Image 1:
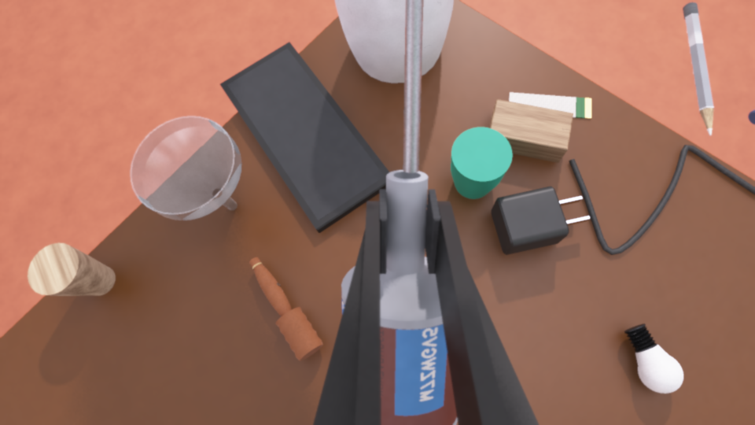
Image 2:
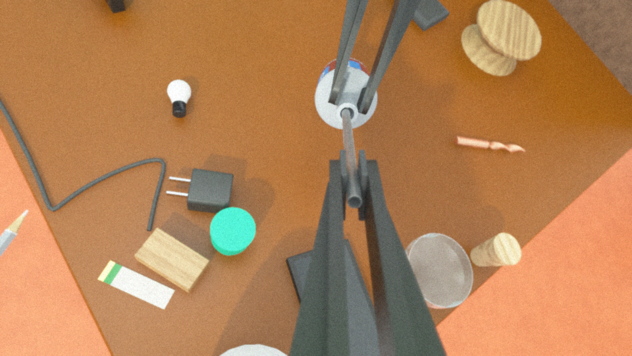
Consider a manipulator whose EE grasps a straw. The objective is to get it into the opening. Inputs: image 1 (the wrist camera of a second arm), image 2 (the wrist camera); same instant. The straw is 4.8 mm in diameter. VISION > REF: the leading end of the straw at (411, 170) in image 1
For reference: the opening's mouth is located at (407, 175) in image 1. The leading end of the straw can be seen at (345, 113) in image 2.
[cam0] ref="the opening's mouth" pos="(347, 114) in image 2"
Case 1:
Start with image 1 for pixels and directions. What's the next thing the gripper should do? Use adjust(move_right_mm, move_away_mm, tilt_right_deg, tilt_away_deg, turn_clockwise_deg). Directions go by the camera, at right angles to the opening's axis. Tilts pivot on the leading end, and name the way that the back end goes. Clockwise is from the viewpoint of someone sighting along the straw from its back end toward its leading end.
adjust(-1.2, 0.6, 0, 0, 0)
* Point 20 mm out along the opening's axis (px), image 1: (408, 108)
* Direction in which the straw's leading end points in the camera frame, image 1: [0.01, 0.93, 0.36]
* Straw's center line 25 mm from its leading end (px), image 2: (347, 125)
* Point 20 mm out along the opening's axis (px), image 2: (347, 123)
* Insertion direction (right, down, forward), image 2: [0.05, -0.41, 0.91]
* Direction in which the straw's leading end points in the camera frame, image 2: [0.05, -0.41, 0.91]
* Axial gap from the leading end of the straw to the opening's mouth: 1.6 mm
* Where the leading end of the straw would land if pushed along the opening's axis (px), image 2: (345, 112)
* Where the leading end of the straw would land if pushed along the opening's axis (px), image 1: (410, 175)
